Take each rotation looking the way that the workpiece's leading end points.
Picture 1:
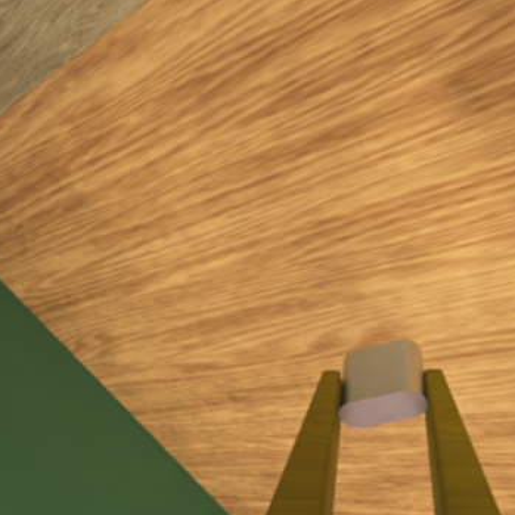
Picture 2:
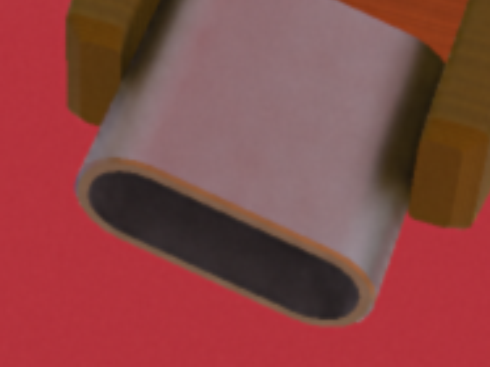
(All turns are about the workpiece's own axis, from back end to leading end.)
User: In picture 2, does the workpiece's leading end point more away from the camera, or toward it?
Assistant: Toward
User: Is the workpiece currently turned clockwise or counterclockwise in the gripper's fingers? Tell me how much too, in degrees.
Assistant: Counterclockwise, 15°
